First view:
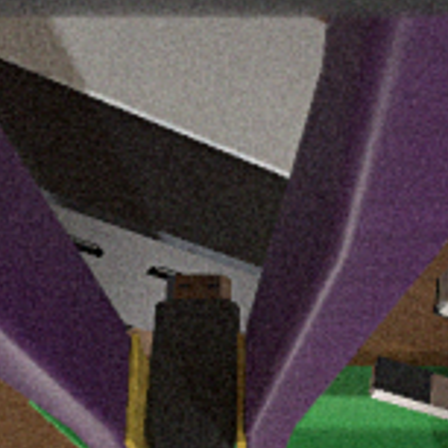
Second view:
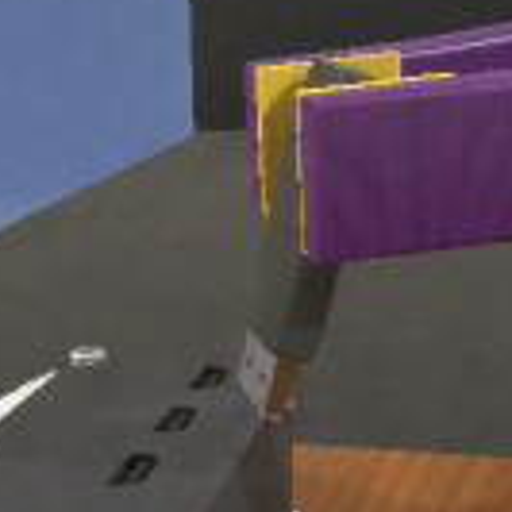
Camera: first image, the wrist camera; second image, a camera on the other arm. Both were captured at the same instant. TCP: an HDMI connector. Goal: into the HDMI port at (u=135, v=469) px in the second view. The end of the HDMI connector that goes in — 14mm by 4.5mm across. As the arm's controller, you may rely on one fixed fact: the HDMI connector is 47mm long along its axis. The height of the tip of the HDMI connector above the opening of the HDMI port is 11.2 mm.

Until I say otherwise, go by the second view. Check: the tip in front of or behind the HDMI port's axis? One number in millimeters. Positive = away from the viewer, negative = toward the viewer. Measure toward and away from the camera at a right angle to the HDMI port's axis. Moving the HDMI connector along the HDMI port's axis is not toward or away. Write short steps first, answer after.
The second view: tip at (263, 400), HDMI port at (135, 469)
The first view: tip at (199, 279), HDMI port at (177, 278)
Let g be the gap along the axis, d the offset away from the second view's camera, and s the offset to the right in the second view
s ≈ 19.2 mm
In the second view it looks 9.1 mm out along the axis: 0.95 g + 0.33 d - 0.02 s = 9.1
In the first view it looks 4.7 mm across the axis (right is positive): -1.0 d + 0.05 s = 4.7
Solving: g = 11.3 mm, d = -3.7 mm
=> -3.7

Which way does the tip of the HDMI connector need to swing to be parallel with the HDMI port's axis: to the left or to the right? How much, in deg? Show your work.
Tip at (263, 400)
30 mm back along its center line: (315, 193)
If it were straight, that would be at (260, 187)
The difference has a component of 53.8 px to the right
At about 7.38 px/mm, that's 53.8 / 7.38 = 7.3 mm
Its tail end leans asin(7.3 / 30) = 14° that way, so its tip points to the left
=> right, 14 degrees

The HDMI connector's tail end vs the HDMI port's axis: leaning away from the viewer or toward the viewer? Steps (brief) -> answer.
If it were straight, the HDMI connector would be seen about 74° from end-on
It's seen about 72° from end-on
Its tail end leans 74 - 72 = 2° toward the viewer, so its tip points away from the viewer
=> toward

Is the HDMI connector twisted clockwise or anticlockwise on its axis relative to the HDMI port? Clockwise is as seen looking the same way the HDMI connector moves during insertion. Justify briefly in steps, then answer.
Across its tip, its midline runs from (249, 398) to (278, 401)
Matched to the HDMI port, that would run from (248, 395) to (278, 404)
So it's rolled about 27° anticlockwise
=> anticlockwise
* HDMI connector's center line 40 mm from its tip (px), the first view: (191, 432)
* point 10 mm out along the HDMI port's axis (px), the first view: (171, 313)
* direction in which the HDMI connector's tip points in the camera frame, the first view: [0.00, -0.81, 0.59]
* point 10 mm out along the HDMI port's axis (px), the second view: (131, 405)
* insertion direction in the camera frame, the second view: [0.04, 0.93, 0.37]
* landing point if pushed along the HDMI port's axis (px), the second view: (265, 473)
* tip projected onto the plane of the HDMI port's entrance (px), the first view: (205, 236)
